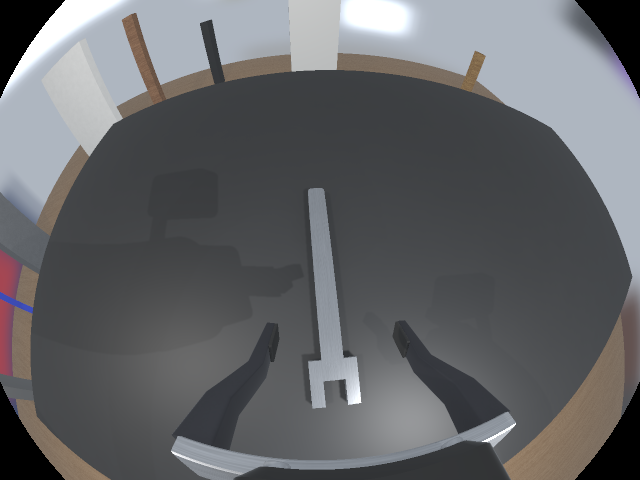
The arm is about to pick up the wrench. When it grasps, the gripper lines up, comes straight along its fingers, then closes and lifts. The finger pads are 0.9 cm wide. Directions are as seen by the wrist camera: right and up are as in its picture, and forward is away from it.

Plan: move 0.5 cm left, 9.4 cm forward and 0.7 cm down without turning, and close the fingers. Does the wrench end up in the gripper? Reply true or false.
true

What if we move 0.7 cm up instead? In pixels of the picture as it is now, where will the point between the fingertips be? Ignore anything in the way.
[337, 317]

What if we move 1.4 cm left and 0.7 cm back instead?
[306, 339]

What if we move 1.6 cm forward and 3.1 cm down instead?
[334, 368]
